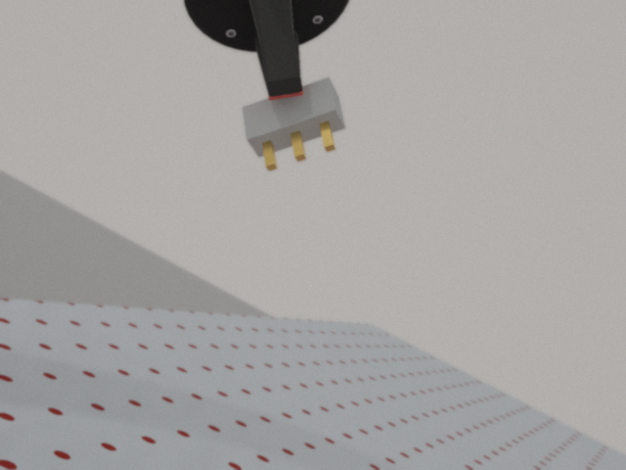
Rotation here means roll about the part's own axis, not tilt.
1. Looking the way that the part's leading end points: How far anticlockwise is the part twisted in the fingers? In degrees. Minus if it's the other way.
-15
